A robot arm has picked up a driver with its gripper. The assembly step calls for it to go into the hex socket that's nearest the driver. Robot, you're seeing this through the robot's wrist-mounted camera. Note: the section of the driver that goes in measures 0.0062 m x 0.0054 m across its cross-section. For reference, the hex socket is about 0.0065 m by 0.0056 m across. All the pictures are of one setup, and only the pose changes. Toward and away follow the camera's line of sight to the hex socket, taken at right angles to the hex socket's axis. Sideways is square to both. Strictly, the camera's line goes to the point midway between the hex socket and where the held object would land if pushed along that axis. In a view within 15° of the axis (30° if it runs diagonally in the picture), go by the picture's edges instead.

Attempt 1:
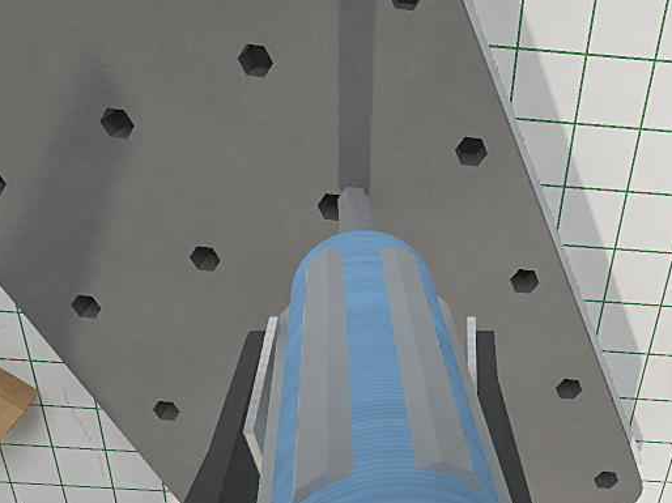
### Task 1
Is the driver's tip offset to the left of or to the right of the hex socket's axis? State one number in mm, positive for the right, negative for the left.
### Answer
3

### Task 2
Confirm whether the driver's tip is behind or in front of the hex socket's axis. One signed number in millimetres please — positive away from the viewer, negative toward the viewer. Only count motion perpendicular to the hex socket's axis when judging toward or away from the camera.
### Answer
-3

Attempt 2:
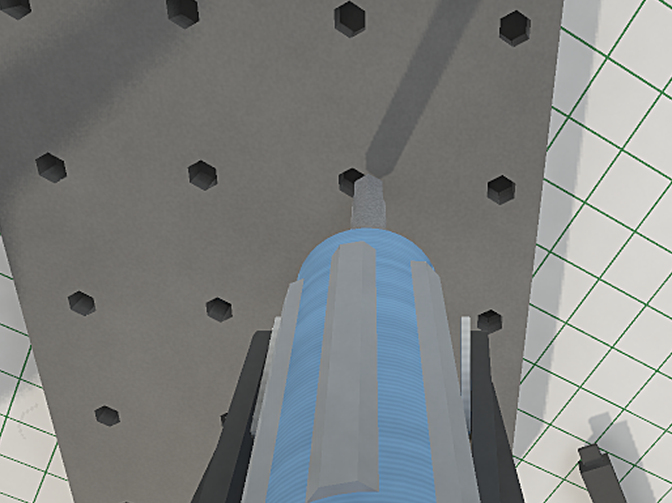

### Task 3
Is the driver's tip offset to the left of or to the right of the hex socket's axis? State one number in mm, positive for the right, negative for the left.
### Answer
3

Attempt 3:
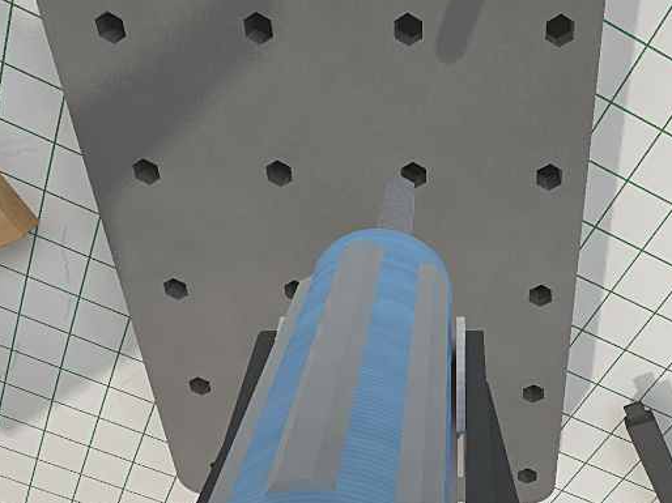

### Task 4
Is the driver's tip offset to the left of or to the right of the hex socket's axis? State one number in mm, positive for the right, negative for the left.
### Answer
-2

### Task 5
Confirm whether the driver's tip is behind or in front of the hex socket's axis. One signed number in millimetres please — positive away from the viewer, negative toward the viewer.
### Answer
-4

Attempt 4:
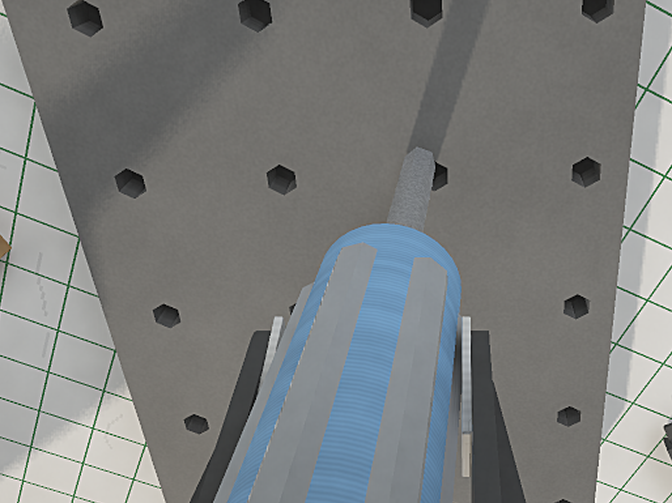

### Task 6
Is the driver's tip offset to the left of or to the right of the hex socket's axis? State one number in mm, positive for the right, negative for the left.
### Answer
-3

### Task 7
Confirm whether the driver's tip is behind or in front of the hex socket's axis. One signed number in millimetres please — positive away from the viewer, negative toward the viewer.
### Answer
-3

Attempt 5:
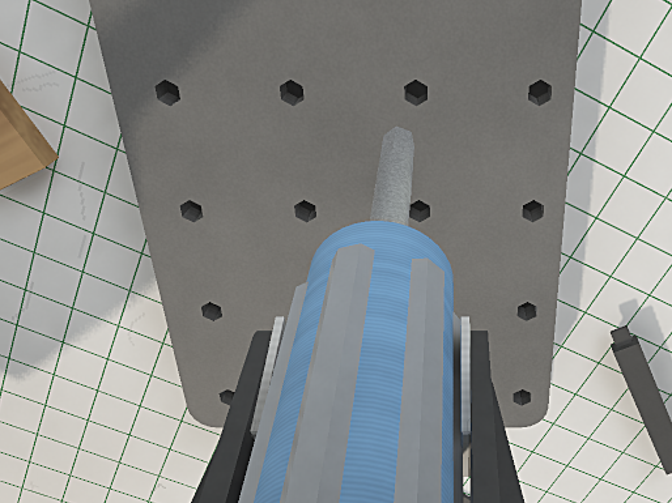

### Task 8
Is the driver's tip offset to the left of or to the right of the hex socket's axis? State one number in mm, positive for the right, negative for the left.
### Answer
-1

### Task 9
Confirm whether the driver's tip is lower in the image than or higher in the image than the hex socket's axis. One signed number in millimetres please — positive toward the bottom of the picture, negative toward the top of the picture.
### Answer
-2

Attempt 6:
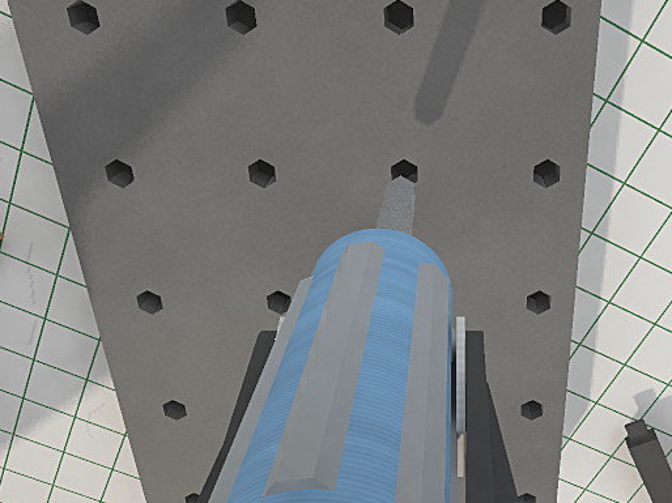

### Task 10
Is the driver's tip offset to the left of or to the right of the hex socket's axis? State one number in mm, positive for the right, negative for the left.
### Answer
0

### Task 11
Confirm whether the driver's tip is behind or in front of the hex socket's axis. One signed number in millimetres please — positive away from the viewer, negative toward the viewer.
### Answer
0

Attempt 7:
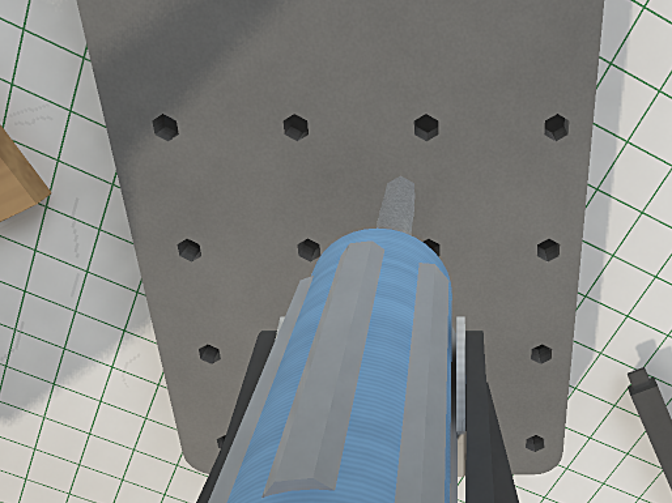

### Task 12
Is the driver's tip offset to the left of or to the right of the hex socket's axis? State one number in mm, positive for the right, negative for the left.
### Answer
-3

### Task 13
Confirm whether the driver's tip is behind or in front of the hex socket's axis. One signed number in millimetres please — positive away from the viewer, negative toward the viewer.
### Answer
5

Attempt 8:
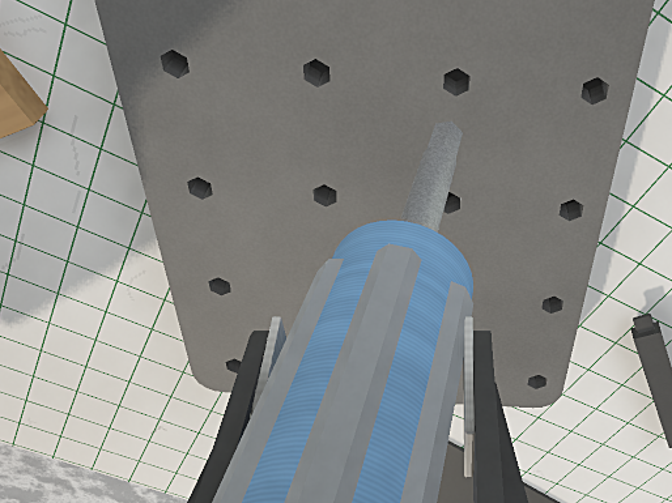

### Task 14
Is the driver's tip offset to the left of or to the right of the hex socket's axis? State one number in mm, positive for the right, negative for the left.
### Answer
-1

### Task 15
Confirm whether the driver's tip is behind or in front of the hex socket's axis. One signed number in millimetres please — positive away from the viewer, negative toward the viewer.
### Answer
-1
